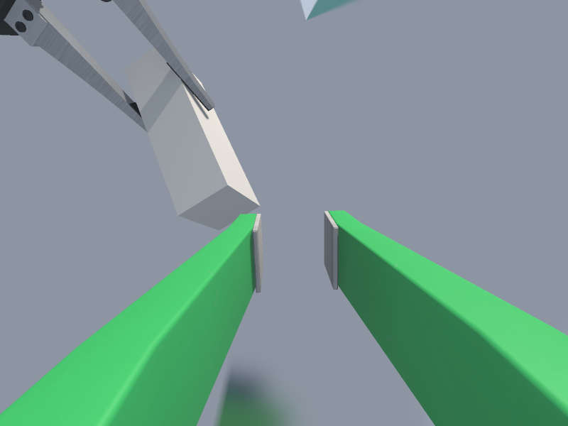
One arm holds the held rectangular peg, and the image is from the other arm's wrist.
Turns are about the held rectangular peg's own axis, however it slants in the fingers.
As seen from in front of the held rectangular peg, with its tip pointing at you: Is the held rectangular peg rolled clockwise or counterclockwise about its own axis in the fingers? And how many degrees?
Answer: 12.9° clockwise
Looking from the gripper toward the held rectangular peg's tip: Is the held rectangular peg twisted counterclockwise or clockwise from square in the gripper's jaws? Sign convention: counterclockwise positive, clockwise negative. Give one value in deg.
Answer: 12.9
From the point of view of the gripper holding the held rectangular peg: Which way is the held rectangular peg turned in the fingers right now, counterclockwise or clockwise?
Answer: counterclockwise
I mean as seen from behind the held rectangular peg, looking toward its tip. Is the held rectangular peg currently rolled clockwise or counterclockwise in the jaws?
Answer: counterclockwise
